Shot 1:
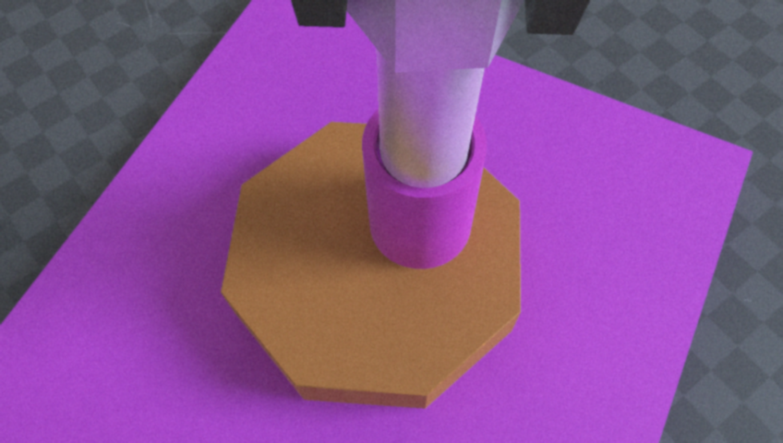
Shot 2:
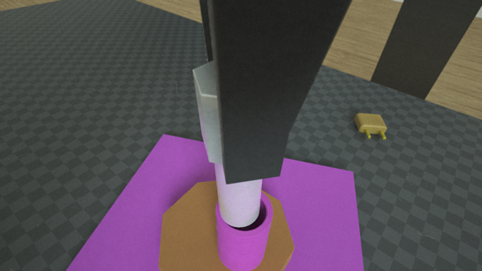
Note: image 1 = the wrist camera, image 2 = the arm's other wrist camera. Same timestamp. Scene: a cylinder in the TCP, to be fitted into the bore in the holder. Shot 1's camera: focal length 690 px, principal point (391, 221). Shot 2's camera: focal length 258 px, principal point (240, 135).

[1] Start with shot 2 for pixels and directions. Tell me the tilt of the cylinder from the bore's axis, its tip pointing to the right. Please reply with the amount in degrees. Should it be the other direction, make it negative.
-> 2
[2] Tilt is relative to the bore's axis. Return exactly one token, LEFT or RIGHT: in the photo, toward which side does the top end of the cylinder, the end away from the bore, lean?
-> LEFT
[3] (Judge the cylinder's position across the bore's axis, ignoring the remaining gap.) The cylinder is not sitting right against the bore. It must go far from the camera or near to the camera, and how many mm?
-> Far from the camera, by 1 mm.
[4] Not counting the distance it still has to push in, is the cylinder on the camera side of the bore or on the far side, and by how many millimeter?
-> On the camera side, 1 mm.
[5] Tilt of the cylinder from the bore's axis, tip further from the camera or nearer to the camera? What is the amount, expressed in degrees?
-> 1° further
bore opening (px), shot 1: (424, 142)
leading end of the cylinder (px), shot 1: (423, 148)
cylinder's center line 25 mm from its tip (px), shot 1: (427, 97)
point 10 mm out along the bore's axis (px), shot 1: (425, 122)
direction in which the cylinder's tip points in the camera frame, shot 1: [0.00, 0.40, 0.92]
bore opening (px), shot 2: (244, 209)
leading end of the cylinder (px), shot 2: (239, 208)
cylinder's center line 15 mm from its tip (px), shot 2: (239, 194)
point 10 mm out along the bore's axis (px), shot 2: (245, 199)
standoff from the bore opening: 2 mm
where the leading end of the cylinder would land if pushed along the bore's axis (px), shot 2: (239, 209)
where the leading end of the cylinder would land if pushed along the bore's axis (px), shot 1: (423, 151)
